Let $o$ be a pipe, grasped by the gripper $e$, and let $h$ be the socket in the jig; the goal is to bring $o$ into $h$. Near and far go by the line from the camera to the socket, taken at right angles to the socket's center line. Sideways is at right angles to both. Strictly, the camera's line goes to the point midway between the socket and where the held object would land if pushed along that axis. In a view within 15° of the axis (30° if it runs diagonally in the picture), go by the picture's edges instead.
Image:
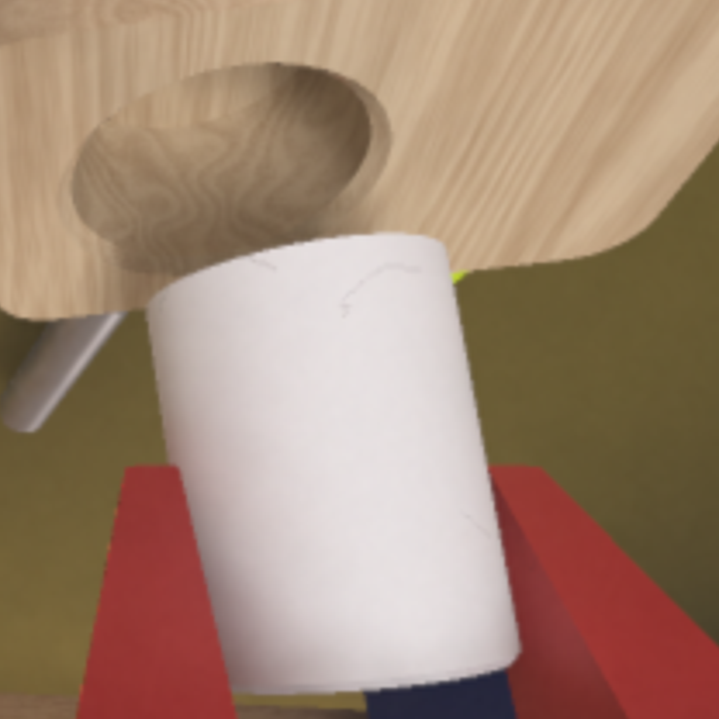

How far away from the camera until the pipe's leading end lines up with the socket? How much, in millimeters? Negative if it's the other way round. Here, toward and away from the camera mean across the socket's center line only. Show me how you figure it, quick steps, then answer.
Leading end at (290, 285), socket at (219, 184)
Gap along the axis ≈ 14.1 mm
Pushed straight in, it lands at (269, 190)
Its miss has a component of 18.1 px away from the camera
Scale that way ≈ 4.74 px/mm
Offset = 18.1 / 4.74 = 3.8 mm
Answer: -3.8
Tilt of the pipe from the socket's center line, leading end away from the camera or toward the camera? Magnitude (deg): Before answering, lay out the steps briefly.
If it were straight, the pipe would be seen about 60° from end-on
It's seen about 76° from end-on
Its back end leans 76 - 60 = 16° away from the camera, so its leading end points toward the camera
Answer: toward, 16 degrees
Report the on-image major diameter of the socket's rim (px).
310 px
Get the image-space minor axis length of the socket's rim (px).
178 px
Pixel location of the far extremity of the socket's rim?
(237, 260)
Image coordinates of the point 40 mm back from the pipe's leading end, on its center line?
(345, 620)
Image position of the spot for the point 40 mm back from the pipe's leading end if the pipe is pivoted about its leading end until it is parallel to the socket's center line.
(359, 611)
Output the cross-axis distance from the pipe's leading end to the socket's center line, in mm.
6.9 mm
